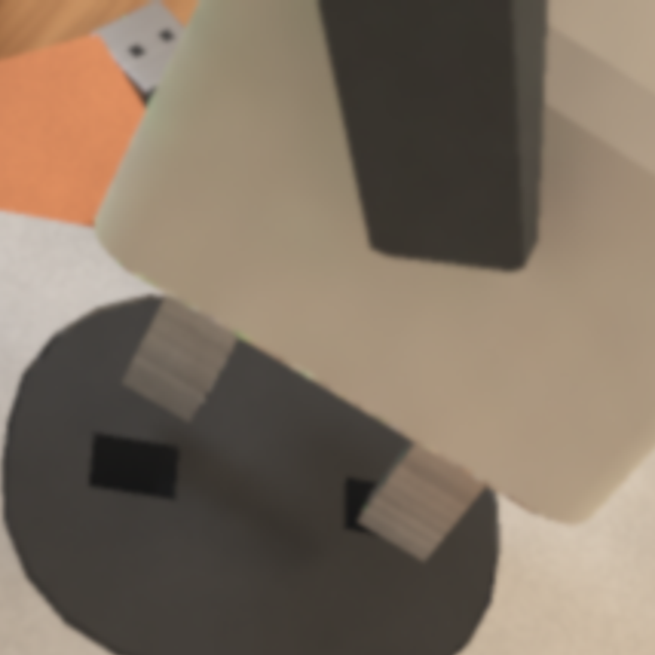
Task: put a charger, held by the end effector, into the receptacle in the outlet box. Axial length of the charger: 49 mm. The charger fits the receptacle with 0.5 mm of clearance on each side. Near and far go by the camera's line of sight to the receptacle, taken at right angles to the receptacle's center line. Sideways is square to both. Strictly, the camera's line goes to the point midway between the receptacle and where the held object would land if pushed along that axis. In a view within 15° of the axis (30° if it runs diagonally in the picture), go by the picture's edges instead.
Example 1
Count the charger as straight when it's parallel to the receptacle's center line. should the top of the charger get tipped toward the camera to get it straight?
yes
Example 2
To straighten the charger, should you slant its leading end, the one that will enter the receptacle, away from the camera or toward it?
away
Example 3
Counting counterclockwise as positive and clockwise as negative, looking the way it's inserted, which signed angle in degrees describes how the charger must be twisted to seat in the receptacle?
24°
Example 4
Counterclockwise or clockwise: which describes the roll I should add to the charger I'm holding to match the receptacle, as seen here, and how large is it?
Counterclockwise, 24°.
